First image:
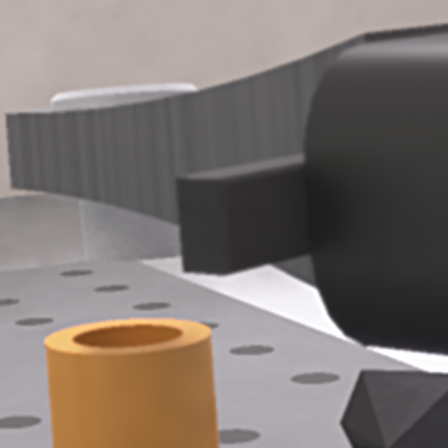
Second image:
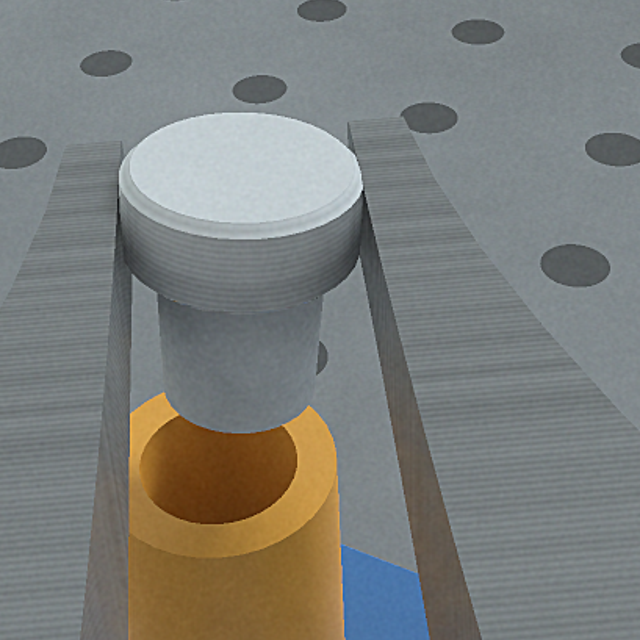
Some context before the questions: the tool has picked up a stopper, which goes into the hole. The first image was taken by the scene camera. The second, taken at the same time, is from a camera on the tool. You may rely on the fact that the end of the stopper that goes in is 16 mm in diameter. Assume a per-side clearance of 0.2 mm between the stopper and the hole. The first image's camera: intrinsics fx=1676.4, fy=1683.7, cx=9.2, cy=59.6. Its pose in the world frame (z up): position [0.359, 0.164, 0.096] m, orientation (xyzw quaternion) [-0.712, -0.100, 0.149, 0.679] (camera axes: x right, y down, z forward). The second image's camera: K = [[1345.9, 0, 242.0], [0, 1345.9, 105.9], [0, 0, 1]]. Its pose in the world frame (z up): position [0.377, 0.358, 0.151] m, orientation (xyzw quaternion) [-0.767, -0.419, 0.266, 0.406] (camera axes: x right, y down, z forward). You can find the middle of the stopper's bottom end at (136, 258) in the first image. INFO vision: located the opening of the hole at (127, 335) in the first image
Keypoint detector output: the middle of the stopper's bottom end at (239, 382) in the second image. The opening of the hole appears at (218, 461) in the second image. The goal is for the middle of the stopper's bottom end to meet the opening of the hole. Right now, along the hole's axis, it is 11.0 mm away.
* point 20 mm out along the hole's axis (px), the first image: (117, 200)
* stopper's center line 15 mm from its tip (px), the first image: (128, 157)
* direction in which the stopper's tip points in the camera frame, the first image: [0.07, 0.99, -0.08]
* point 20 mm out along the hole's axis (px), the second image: (202, 314)
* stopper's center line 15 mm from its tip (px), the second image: (240, 255)
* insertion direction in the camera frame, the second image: [0.07, 0.85, 0.53]
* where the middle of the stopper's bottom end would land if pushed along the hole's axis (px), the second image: (246, 460)
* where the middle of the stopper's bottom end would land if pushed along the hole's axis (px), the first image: (142, 332)
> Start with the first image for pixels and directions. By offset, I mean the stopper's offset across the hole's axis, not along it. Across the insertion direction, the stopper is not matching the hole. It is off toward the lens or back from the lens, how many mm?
Back from the lens, 2.0 mm.
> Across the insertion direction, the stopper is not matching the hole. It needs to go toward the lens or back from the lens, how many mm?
Toward the lens, 2.0 mm.
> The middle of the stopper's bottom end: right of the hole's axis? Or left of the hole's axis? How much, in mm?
2.2 mm right
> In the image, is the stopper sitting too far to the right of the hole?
Yes
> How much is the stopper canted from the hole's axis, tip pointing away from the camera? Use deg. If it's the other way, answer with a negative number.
-7
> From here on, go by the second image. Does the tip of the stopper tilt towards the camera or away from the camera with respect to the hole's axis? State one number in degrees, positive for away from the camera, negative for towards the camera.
-5
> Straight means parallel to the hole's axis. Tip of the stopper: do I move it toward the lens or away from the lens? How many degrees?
Away from the lens, 5°
